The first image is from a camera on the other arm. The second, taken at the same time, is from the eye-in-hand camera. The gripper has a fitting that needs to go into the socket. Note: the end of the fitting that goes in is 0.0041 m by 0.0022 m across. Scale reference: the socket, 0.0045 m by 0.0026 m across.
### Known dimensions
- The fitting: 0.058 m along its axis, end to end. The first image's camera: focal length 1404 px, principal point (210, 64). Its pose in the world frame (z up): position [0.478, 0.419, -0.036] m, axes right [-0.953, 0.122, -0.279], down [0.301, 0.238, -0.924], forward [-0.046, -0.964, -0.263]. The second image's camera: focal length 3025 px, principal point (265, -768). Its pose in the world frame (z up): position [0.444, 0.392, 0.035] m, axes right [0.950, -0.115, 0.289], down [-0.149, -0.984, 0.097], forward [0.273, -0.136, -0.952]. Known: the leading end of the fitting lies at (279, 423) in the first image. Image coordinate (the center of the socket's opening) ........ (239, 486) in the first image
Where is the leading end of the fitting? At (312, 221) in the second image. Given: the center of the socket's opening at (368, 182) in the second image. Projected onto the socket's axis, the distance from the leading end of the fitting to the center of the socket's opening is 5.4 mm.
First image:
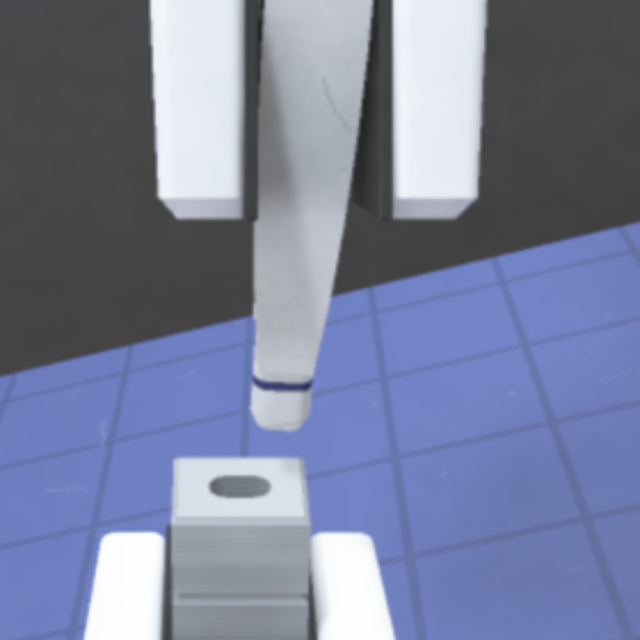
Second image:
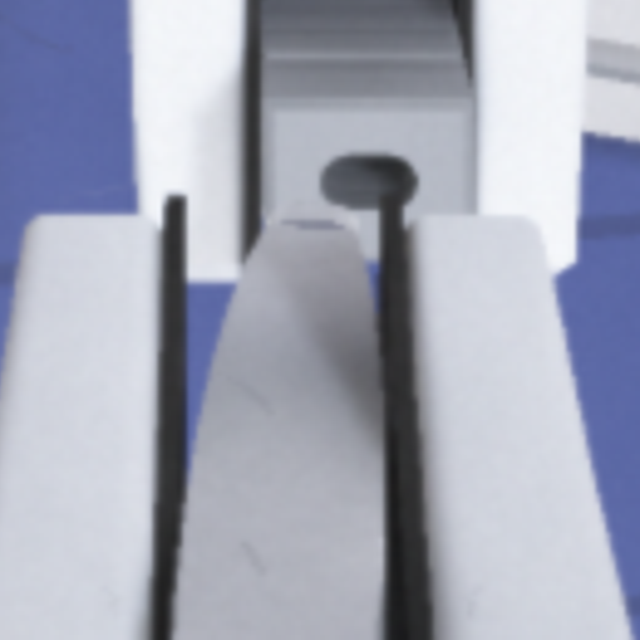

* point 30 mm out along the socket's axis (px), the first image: (243, 94)
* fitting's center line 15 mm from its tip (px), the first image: (295, 232)
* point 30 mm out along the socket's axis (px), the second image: (406, 482)
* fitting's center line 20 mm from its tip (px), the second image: (298, 409)
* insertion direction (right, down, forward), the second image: [-0.01, -0.05, 1.00]
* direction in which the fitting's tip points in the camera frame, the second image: [0.04, -0.03, 1.00]
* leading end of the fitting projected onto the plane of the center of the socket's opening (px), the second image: (309, 177)
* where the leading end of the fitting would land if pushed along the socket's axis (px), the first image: (277, 488)

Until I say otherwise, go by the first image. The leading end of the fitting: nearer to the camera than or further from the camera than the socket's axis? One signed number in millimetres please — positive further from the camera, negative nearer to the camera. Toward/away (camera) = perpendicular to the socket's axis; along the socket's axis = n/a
-0.1

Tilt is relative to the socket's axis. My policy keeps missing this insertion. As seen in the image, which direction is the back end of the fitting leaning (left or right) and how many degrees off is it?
Right, 3.1 degrees

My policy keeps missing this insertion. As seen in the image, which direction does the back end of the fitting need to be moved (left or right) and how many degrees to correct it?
Left, 3.1 degrees

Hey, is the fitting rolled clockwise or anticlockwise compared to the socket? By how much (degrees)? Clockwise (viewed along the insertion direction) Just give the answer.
0.0°

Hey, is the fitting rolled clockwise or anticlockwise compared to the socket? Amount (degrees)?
0.0°

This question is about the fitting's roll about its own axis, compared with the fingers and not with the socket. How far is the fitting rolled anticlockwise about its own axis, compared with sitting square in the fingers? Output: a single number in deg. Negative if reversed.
0.0

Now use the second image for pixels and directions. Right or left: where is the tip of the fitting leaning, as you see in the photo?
right

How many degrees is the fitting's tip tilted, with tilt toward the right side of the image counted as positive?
3.0°
